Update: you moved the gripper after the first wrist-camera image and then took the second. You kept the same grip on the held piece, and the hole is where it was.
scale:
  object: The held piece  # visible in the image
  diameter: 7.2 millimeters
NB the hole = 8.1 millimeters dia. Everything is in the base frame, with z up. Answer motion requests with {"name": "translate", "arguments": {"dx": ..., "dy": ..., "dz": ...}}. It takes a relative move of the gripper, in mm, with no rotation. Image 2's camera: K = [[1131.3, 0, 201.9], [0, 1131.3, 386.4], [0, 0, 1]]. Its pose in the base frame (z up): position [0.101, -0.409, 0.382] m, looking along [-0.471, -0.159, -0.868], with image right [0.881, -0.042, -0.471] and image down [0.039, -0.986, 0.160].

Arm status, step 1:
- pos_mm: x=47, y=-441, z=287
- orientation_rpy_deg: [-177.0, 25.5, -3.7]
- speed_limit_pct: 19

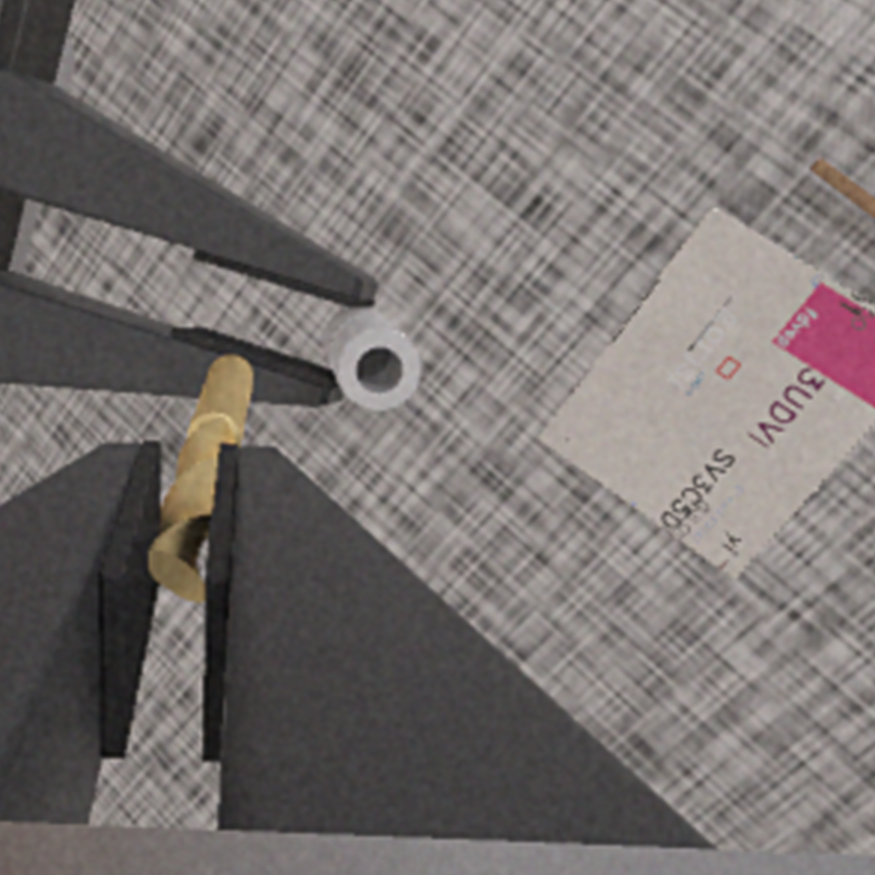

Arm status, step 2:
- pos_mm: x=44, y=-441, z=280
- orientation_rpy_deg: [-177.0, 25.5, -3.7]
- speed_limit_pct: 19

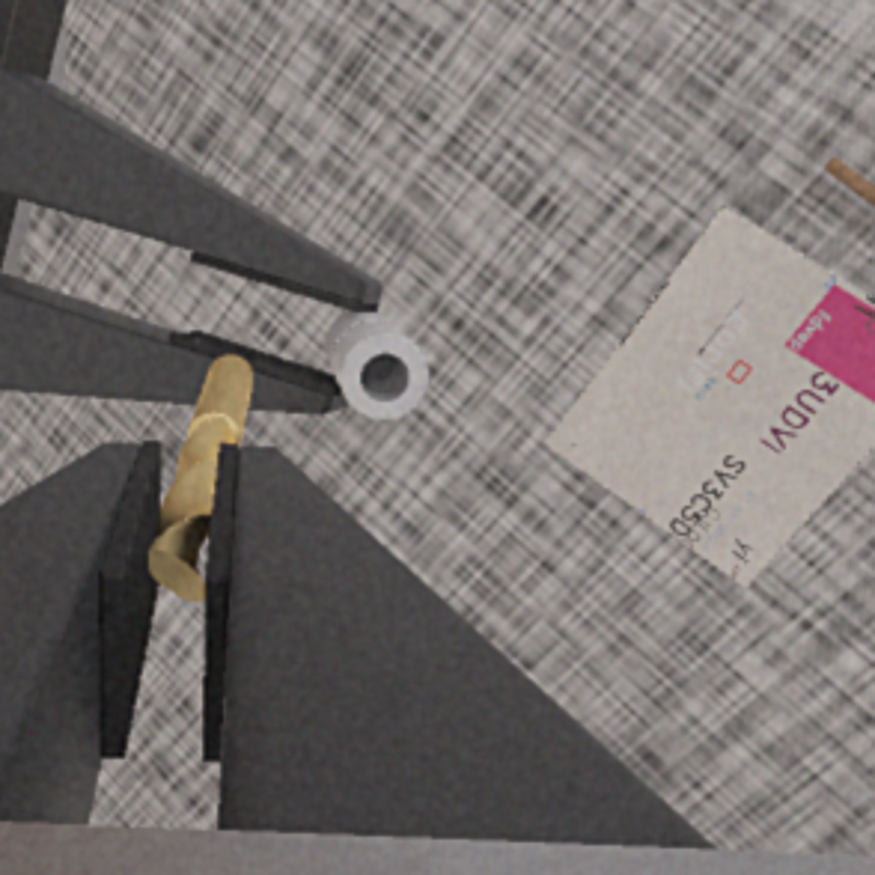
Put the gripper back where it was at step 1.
{"name": "translate", "arguments": {"dx": 3, "dy": 0, "dz": 7}}
